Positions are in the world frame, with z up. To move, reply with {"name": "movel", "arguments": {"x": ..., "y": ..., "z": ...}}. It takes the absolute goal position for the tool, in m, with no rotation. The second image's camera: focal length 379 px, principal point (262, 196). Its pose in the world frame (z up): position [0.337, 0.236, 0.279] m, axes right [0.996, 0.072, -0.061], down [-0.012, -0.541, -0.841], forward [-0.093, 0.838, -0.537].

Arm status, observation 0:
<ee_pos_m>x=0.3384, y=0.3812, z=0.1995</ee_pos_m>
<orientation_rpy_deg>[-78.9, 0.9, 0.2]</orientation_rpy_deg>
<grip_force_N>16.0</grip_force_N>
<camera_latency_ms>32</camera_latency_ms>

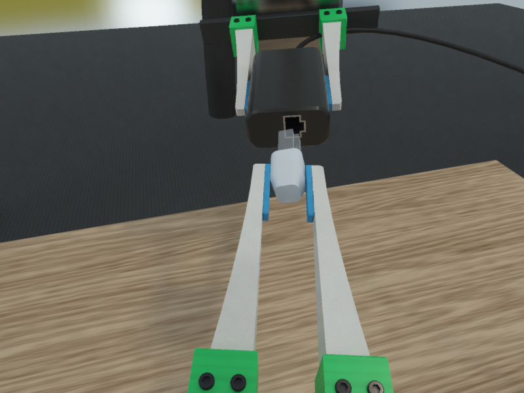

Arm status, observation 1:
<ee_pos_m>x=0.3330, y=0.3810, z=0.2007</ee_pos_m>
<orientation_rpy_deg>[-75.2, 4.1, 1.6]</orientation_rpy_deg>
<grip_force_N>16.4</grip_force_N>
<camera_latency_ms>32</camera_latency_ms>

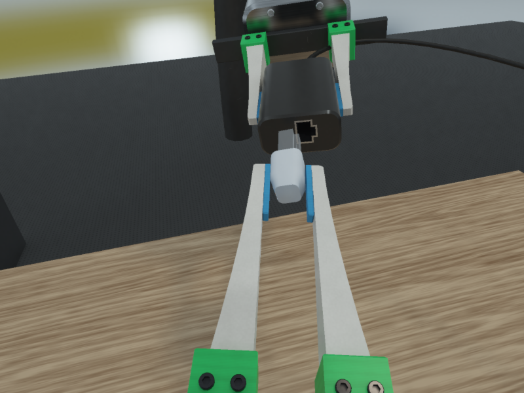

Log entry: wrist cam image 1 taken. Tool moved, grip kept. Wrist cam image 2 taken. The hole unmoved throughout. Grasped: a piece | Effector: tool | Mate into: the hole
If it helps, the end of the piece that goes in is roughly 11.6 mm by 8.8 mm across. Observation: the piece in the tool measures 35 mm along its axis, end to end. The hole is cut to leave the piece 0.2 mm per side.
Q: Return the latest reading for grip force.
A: 16.4 N
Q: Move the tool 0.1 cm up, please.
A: {"name": "movel", "arguments": {"x": 0.3330, "y": 0.3810, "z": 0.2017}}
